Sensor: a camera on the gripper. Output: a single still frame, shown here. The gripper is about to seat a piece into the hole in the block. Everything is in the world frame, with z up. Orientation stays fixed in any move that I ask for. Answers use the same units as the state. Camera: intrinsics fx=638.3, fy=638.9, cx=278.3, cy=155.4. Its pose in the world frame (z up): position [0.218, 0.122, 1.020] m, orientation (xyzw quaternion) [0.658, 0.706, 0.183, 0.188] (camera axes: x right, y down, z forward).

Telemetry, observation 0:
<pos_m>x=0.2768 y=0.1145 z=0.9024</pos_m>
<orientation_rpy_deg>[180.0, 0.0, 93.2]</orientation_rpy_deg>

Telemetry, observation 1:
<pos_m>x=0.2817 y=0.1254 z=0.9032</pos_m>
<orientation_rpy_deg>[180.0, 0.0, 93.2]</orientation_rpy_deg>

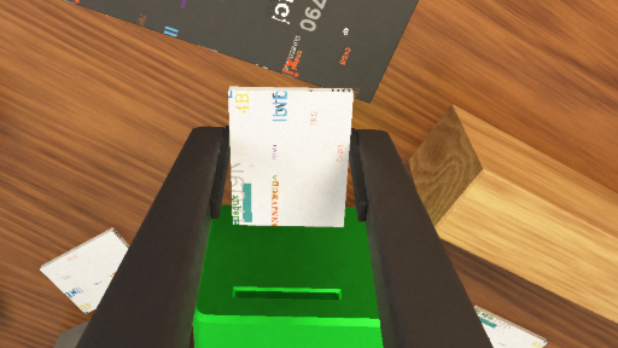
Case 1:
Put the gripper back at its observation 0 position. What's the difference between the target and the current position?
x=-0.0049 y=-0.0109 z=-0.0008

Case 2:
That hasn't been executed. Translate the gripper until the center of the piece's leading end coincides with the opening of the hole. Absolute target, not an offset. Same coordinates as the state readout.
x=0.3018 y=0.1265 z=0.9032
